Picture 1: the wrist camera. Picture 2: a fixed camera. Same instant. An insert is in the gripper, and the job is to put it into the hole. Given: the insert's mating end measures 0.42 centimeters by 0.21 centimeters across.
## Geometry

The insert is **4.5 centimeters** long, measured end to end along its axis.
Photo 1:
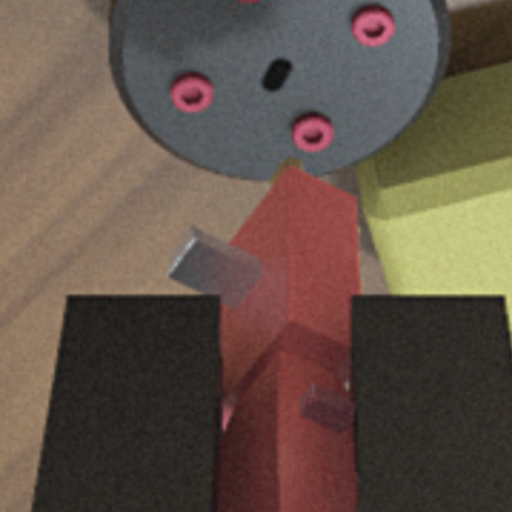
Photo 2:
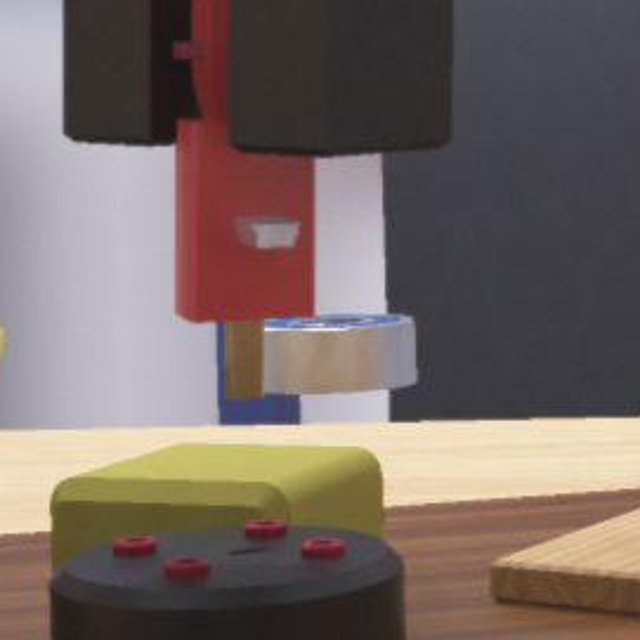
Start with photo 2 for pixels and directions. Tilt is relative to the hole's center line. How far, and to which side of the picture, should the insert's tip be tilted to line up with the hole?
2° to the right
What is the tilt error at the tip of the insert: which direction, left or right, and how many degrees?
Left, 2°
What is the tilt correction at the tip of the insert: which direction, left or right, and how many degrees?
Right, 2°
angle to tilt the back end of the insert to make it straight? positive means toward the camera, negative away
-4°
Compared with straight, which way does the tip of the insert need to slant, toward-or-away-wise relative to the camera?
Toward the camera
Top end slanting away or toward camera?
toward
